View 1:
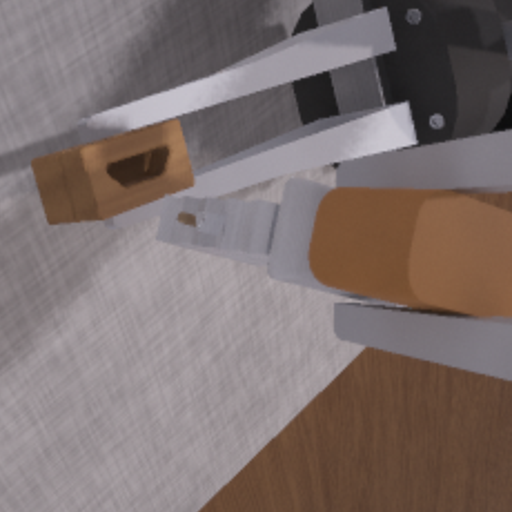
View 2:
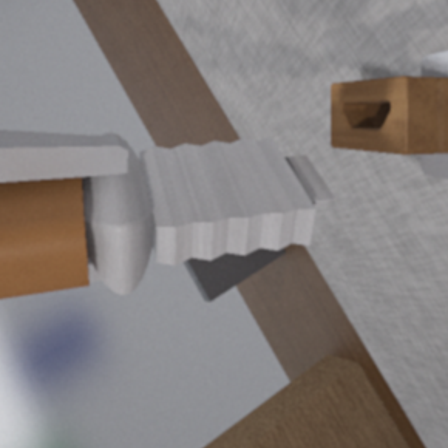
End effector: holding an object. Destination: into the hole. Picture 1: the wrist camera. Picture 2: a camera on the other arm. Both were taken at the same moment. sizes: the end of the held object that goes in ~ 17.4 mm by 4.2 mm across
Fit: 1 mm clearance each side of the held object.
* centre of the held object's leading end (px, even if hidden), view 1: [192, 229]
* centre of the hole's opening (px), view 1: [141, 167]
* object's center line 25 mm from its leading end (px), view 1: [270, 237]
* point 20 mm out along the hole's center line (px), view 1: [200, 157]
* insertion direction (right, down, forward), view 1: [-0.54, 0.05, 0.84]
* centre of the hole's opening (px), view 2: [363, 115]
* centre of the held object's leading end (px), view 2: [319, 183]
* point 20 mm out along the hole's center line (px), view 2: [287, 115]
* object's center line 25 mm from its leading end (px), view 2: [212, 195]
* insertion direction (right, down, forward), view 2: [0.93, 0.00, 0.37]
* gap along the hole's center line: 12.0 mm
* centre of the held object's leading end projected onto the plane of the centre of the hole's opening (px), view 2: [363, 180]
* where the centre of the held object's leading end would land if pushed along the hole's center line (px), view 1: [158, 231]

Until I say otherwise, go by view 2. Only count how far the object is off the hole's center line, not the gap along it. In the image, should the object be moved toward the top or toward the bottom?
Top

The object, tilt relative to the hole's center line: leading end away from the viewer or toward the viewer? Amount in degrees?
7° toward

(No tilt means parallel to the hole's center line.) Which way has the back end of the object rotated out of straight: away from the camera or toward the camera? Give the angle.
Away from the camera, 7°

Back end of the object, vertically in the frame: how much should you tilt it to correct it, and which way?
4°, up

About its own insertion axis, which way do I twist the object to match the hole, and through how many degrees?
Counterclockwise, through 29 degrees.

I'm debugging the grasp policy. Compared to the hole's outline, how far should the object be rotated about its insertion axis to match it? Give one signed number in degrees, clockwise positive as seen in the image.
-29°

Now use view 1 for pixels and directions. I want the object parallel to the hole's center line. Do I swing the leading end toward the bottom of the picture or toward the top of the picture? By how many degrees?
6° down

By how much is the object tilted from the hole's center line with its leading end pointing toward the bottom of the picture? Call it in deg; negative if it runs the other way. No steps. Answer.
-6
